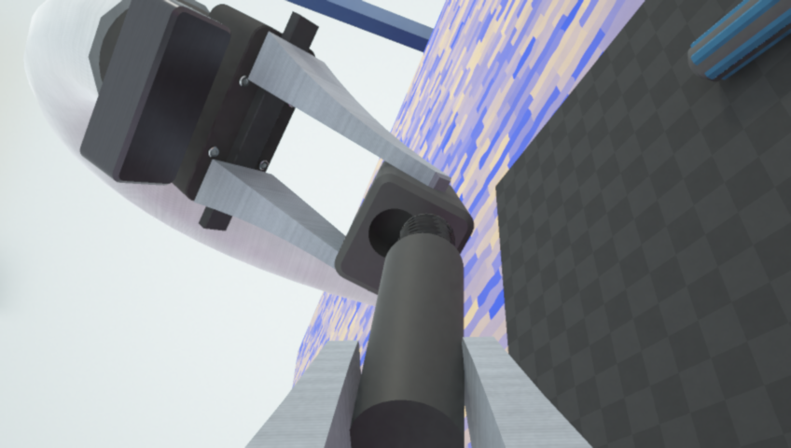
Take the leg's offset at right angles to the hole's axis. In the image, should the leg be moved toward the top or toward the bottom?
Bottom
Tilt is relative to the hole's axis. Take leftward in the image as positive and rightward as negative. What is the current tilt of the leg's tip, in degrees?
-5°
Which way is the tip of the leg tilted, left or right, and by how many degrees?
Right, 5 degrees
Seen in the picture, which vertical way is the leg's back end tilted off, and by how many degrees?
Down, 10°
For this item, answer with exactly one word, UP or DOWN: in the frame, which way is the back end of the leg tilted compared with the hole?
DOWN
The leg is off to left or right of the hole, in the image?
Right
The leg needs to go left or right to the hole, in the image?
Left
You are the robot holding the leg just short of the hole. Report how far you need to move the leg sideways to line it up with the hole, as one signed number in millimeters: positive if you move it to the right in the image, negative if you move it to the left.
-9.5 mm
